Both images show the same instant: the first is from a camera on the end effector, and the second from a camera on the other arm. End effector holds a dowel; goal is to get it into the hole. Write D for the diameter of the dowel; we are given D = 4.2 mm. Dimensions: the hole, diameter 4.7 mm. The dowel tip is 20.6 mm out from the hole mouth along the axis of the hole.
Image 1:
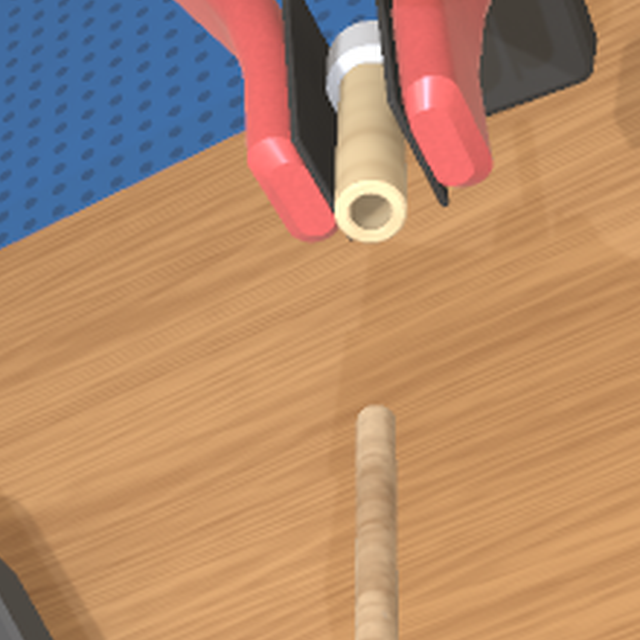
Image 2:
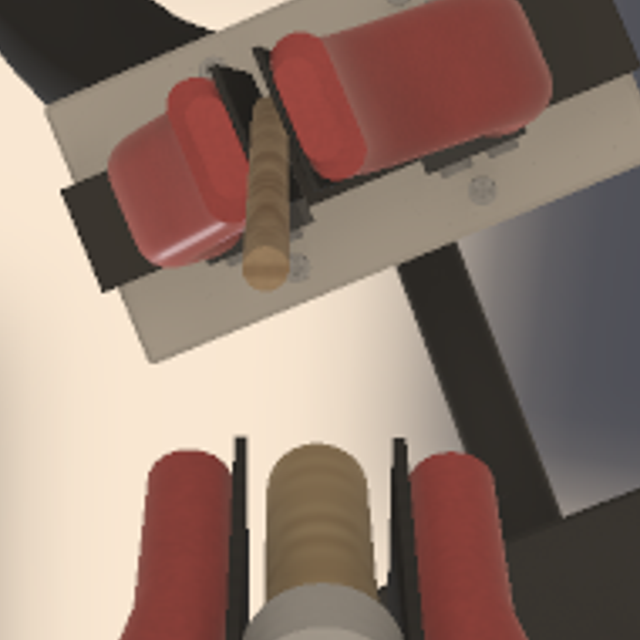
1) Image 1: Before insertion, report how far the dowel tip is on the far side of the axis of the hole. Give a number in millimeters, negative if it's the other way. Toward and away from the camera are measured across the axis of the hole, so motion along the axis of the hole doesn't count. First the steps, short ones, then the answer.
Tip at x=376, y=420, hole at x=370, y=213
Gap along the axis ≈ 20.6 mm
Pushed straight in, it lands at x=376, y=309
Its miss has a component of 95.5 px further from the camera
Scale that way ≈ 7.43 px/mm
Offset = 95.5 / 7.43 = 12.9 mm
Final answer: +12.9
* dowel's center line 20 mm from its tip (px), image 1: x=376, y=547
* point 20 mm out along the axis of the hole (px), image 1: x=370, y=318
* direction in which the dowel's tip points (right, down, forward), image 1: [0.04, -0.68, 0.74]
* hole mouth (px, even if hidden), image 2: x=317, y=488
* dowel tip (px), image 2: x=265, y=269
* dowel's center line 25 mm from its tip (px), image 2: x=267, y=194
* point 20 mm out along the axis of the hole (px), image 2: x=314, y=400
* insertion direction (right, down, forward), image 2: [-0.04, 0.26, -0.96]
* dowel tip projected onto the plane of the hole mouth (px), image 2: x=262, y=345

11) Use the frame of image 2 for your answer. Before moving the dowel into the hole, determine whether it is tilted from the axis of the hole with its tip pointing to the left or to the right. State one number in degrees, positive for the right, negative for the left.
0
